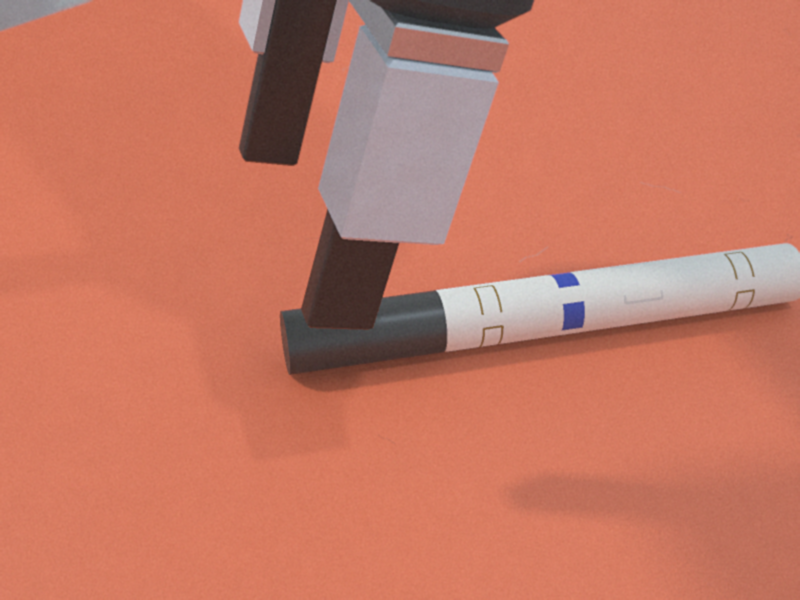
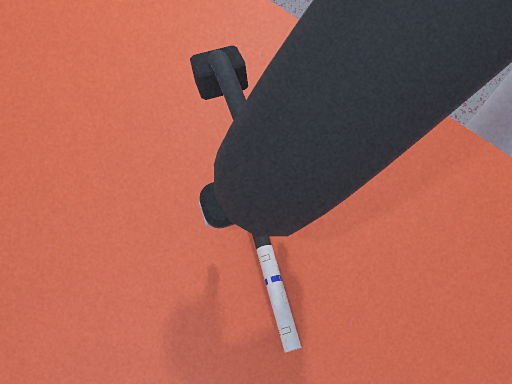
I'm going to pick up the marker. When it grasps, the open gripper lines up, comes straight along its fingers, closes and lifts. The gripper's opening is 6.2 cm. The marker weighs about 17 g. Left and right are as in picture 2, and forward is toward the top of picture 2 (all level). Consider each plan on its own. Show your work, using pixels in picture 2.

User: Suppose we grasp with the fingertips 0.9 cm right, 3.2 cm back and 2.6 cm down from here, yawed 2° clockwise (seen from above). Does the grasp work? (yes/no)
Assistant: Open fingertips: (232, 253) and (292, 235)
Their height above the table: 1.5 cm
Way in: clear.
The fingers overlap it by 0.3 cm from their tips.
They meet a corner or a slope.
That's too steep for friction to hold.
Answer: no

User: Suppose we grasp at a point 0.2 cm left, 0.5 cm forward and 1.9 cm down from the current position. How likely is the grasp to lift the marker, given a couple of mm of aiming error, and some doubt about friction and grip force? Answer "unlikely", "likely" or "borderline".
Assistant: Open fingertips: (222, 215) and (280, 197)
Their height above the table: 2.3 cm
Way in: clear.
Between the pads: nothing. They close 0.5 cm short of it.
Answer: unlikely

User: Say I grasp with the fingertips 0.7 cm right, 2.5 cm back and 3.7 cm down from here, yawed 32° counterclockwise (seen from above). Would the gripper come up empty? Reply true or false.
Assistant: Open fingertips: (240, 263) and (279, 217)
Their height above the table: 0.5 cm
Way in: clear.
The fingers overlap it by 1.3 cm from their tips.
Width at the pads: 2.8 cm
Once gripped, the pads press on it head-on.
Weight: about 17 g
Center of mass: (272, 276)
The pads can hold that.
Answer: false
